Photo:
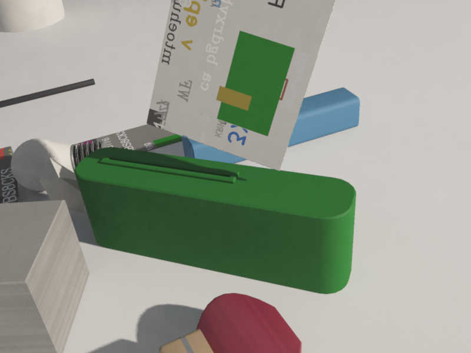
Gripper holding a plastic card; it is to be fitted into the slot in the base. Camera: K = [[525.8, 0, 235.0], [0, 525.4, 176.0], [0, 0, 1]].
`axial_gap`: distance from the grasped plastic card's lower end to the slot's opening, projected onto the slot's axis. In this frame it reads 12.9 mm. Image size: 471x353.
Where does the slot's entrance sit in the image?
(167, 166)
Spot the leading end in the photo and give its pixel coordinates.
(211, 146)
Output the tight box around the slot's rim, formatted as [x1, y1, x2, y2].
[110, 157, 228, 175]
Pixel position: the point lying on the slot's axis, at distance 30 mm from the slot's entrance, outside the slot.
(154, 99)
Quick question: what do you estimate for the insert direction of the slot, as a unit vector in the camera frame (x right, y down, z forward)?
[0.08, 0.82, 0.57]
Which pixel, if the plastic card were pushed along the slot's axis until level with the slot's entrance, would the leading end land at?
(215, 174)
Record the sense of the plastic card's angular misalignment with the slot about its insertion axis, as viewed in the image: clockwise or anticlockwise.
anticlockwise
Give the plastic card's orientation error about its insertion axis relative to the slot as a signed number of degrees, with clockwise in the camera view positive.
-3°
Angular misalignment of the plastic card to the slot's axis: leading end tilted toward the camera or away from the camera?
toward
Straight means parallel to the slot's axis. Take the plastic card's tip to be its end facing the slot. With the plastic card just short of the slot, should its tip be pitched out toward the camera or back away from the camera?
Back away from the camera
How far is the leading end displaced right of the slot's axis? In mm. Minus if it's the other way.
18
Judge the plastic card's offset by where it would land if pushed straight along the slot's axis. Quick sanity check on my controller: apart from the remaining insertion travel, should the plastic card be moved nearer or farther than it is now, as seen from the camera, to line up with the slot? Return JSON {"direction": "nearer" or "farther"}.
{"direction": "farther"}
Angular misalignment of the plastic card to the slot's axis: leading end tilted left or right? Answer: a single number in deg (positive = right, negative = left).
-21
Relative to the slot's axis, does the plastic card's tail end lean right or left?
right
